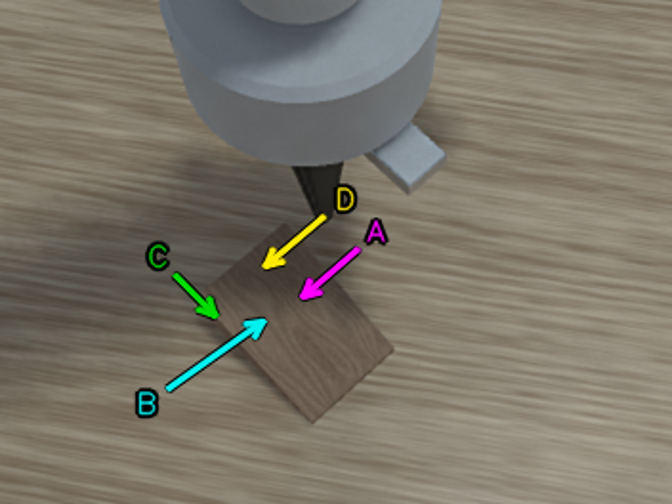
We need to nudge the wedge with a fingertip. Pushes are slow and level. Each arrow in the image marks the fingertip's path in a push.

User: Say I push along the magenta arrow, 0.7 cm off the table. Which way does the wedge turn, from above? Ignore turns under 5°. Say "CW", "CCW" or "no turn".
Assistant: no turn
